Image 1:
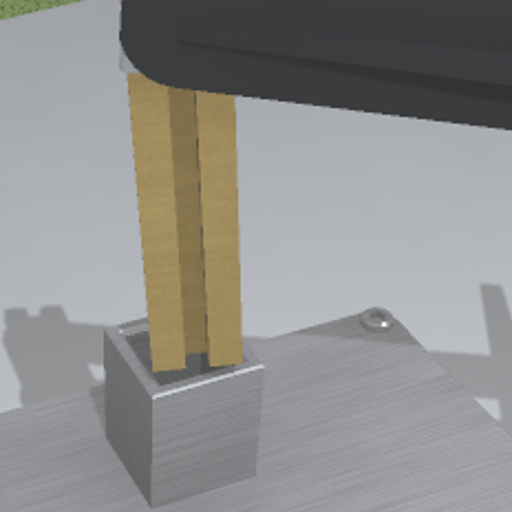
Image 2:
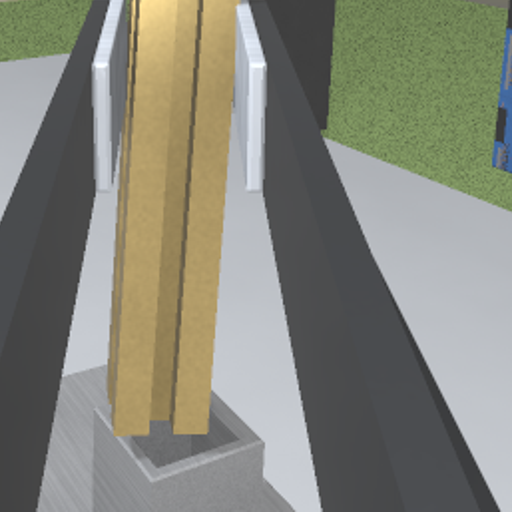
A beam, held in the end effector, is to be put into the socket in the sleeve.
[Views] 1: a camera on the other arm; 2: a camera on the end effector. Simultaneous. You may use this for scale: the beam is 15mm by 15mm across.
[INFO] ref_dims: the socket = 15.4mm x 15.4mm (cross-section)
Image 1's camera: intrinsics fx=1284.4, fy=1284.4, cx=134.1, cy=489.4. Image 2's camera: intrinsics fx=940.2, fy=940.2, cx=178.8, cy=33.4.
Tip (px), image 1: (194, 341)
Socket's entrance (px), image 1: (182, 345)
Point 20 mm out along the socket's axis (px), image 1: (185, 248)
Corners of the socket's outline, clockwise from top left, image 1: (124, 332), (203, 311), (242, 359), (161, 382)
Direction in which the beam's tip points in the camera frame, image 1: [0.08, 0.75, 0.66]
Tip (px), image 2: (154, 409)
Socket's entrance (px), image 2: (177, 423)
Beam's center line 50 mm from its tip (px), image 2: (174, 115)
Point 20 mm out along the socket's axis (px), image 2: (180, 315)
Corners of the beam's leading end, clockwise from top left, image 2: (106, 387), (191, 385), (207, 433), (113, 436)
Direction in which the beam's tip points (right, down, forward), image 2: [-0.07, 0.99, 0.14]
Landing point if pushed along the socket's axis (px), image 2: (154, 430)
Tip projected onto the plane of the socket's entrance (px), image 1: (193, 360)
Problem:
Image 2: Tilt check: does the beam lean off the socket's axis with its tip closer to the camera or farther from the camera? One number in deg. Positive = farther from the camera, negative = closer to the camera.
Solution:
-5
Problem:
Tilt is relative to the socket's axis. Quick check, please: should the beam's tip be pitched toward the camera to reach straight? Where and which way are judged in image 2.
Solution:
No
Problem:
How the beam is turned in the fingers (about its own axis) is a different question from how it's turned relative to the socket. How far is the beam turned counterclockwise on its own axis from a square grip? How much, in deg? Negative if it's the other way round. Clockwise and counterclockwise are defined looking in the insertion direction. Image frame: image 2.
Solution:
9
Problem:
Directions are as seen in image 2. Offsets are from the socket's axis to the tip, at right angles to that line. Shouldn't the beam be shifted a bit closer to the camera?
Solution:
No
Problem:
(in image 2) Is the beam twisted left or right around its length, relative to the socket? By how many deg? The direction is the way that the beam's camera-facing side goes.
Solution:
Left, 21°
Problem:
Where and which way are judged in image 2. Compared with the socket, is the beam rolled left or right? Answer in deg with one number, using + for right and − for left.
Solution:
-21
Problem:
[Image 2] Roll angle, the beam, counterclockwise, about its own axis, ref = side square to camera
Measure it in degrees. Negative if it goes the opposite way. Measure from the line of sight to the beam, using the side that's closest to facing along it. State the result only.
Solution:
9
